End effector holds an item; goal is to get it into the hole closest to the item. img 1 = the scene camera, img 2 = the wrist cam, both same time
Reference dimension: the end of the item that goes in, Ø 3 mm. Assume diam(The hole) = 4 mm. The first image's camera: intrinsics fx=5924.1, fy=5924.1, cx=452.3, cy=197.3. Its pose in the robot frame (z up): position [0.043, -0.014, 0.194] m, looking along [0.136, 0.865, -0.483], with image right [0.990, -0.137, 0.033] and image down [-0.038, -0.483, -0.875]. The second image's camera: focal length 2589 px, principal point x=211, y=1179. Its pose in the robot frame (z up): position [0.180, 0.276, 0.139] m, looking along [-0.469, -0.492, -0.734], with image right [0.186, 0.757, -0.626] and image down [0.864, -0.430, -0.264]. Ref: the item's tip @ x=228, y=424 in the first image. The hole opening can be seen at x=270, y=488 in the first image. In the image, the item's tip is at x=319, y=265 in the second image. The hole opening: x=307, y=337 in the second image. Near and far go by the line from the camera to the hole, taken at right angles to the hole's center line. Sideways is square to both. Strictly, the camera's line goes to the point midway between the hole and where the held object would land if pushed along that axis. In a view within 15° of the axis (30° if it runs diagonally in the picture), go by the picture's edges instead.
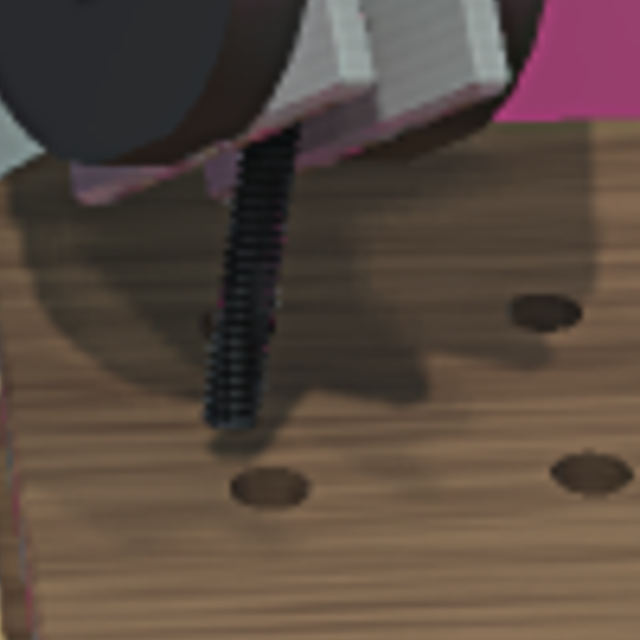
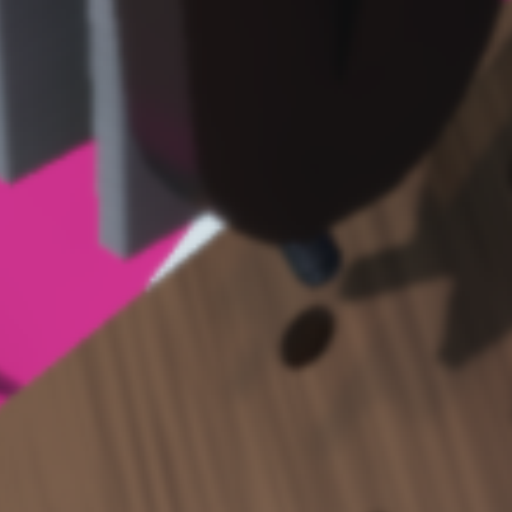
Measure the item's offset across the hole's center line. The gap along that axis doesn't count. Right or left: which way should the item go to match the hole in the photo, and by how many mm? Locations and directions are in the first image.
Right, 2 mm
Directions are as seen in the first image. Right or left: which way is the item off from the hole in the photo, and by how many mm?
Left, 2 mm
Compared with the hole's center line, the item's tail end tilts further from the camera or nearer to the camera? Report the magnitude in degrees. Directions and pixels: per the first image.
Further, 17.7°
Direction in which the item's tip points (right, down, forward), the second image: [0.35, 0.23, 0.91]
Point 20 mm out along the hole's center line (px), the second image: x=68, y=136
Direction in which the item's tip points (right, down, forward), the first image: [-0.15, 0.97, 0.19]
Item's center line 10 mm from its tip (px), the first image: x=257, y=225
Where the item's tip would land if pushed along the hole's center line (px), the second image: x=340, y=284
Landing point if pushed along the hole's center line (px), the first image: x=228, y=459
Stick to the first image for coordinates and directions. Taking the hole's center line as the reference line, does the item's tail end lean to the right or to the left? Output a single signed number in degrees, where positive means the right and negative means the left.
7.1
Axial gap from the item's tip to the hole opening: 2 mm
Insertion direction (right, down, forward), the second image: [0.63, 0.26, 0.73]
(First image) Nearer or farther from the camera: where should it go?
nearer
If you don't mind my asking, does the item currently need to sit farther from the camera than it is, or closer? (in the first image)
closer
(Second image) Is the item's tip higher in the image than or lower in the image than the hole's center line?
Higher
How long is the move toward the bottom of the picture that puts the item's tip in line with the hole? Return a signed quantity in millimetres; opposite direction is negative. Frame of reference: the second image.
3
